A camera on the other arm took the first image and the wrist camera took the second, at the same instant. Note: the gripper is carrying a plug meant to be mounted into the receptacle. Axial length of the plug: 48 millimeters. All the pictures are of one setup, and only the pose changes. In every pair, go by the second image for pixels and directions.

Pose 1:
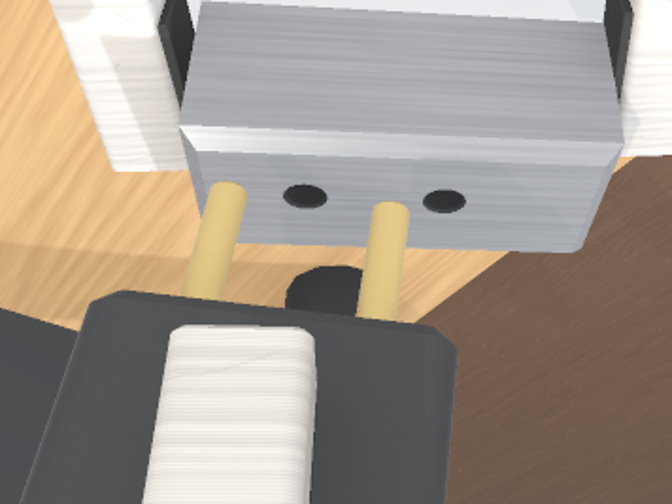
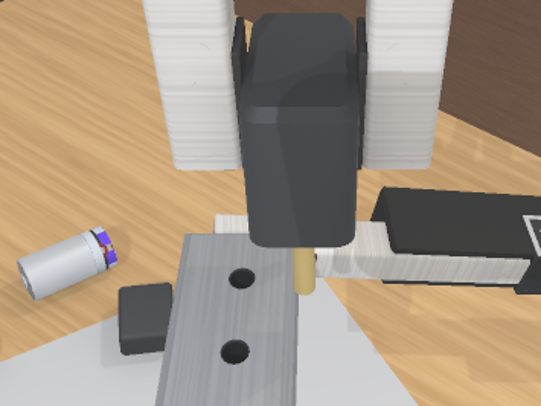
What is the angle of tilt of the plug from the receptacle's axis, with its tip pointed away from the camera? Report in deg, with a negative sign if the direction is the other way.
-6.0

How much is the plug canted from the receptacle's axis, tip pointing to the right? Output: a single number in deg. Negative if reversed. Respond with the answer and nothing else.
-0.6

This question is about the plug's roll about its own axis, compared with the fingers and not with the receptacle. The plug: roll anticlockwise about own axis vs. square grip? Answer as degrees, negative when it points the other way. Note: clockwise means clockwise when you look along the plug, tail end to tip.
0.0
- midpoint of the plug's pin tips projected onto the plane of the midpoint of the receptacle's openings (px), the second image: [306, 284]

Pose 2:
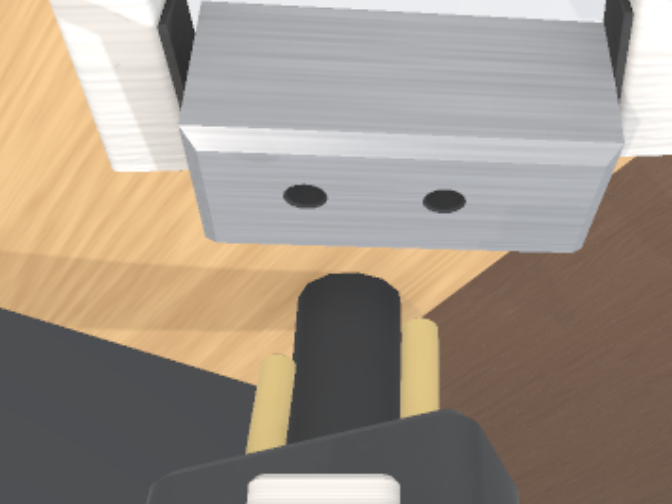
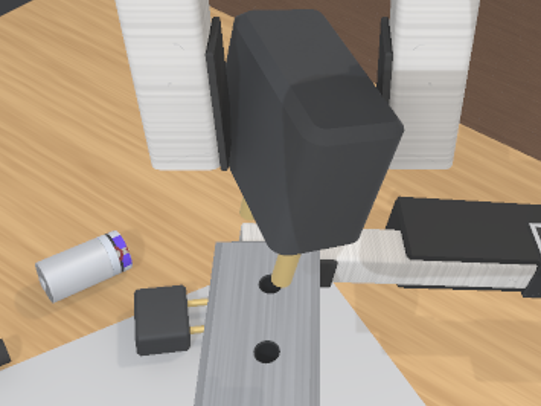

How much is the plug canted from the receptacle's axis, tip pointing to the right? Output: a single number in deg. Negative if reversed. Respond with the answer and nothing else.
-14.2

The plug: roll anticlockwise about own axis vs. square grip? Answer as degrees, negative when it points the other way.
+24.9
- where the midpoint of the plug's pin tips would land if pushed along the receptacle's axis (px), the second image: [269, 306]

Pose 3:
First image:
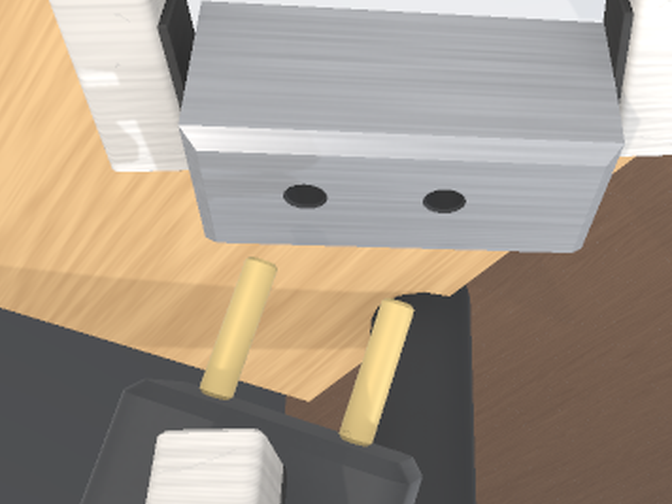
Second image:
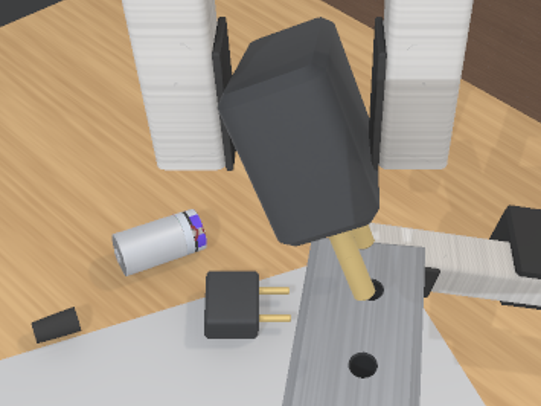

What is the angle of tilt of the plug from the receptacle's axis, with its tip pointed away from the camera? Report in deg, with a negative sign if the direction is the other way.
-18.3

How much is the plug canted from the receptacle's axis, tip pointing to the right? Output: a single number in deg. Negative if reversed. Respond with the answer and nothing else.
+22.3

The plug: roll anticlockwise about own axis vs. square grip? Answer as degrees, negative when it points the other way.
-3.6
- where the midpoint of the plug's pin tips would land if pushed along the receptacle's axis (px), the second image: [363, 303]

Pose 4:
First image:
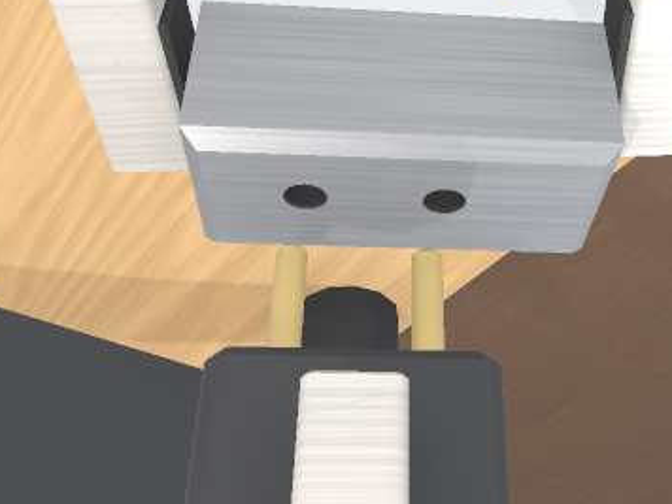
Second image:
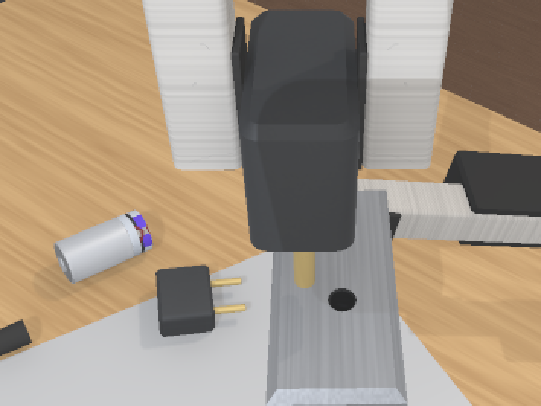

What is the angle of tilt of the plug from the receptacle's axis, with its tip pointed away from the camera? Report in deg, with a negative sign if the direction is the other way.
0.0

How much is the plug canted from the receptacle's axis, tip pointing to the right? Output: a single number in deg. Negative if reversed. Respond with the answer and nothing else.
0.0

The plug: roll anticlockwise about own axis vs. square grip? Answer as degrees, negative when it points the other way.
0.0
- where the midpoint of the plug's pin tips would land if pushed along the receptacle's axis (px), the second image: [305, 258]

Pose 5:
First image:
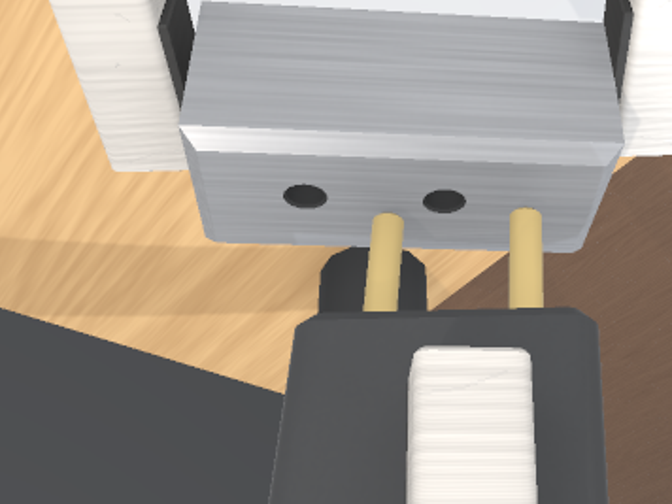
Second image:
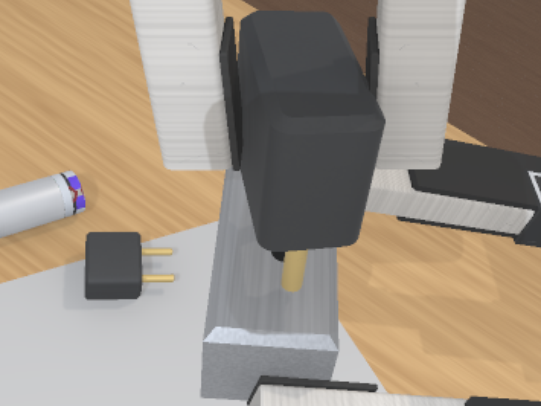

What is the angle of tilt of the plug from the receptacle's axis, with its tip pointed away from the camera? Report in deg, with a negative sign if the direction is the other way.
-3.5

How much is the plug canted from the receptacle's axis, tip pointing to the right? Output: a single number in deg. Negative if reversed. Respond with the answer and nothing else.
+0.5

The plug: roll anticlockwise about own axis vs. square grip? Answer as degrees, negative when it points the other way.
+13.3
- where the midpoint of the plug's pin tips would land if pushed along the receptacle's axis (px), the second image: [281, 257]

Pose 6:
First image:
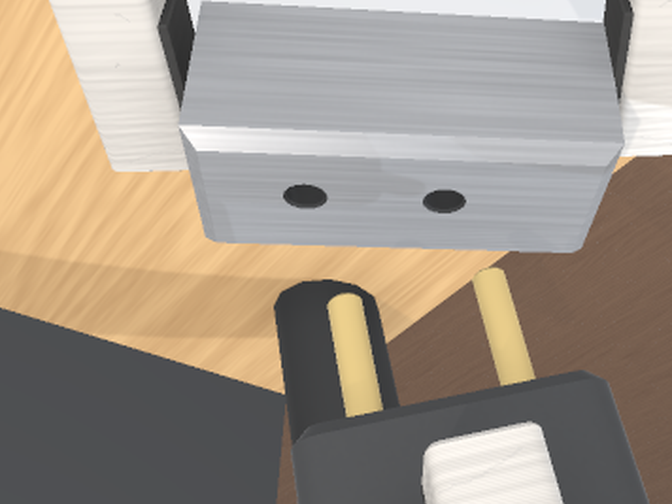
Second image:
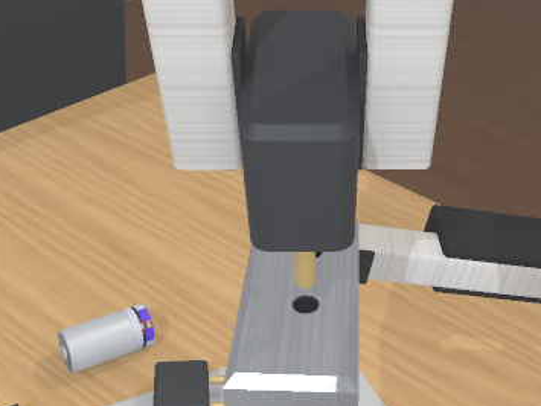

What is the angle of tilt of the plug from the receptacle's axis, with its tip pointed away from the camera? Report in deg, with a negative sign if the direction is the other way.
+11.7

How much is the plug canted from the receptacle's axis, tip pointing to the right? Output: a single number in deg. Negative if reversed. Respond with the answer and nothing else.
+0.8

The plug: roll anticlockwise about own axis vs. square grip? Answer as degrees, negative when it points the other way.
0.0
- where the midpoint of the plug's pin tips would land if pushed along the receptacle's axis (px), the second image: [305, 292]
